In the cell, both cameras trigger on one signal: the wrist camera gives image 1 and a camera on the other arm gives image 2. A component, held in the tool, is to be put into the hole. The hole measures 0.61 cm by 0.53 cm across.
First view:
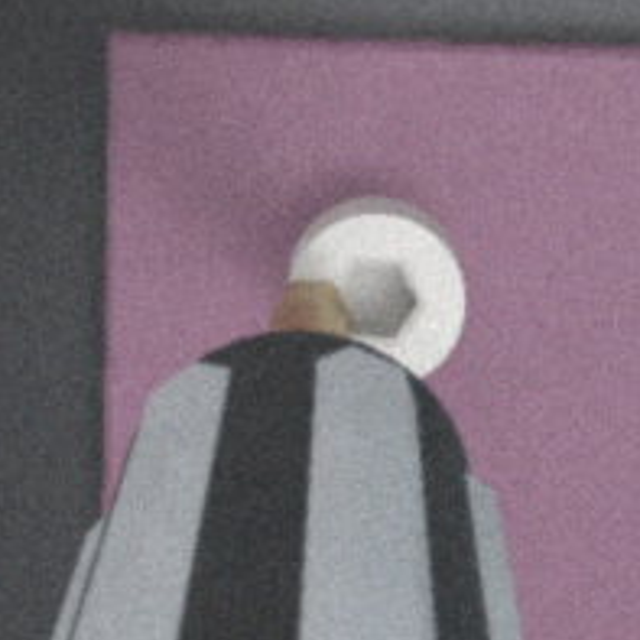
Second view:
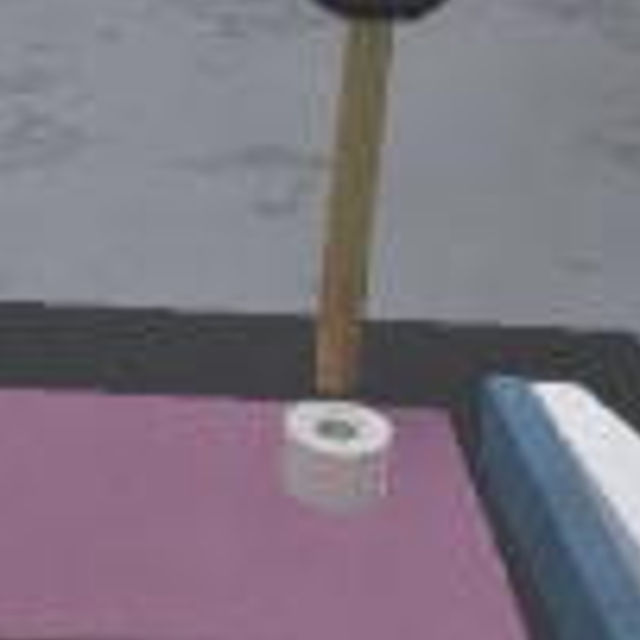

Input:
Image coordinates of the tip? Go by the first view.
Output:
(311, 312)

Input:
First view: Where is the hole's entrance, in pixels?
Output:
(375, 302)

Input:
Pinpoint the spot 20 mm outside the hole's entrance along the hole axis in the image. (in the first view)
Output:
(377, 364)

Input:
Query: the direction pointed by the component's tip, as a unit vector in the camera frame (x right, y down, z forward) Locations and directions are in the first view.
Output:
[0.02, -0.18, 0.98]

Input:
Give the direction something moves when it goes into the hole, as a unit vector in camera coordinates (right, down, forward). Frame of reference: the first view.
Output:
[0.02, -0.19, 0.98]

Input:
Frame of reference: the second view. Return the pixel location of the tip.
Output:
(334, 383)

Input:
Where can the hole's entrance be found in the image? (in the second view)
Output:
(338, 426)

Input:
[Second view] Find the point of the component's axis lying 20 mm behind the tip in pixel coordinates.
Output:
(349, 233)

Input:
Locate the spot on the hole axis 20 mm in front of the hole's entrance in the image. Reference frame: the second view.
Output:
(352, 274)

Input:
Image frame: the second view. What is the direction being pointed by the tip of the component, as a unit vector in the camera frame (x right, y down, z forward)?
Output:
[-0.06, 0.97, 0.25]

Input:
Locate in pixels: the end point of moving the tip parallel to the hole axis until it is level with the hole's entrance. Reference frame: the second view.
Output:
(332, 407)

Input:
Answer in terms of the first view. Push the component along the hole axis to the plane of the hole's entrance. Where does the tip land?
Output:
(312, 303)

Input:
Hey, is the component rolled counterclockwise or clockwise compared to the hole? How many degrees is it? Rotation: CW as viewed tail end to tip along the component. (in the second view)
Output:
0 deg

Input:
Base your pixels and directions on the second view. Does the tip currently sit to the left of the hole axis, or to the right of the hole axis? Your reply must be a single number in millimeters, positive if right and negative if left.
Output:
-1

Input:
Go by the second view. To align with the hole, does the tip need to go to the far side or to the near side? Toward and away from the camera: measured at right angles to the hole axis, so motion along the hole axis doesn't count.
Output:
near side

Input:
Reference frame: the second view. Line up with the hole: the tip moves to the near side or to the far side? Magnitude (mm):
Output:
near side, 4 mm

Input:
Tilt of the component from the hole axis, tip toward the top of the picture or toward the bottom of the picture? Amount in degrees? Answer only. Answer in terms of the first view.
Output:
0 deg
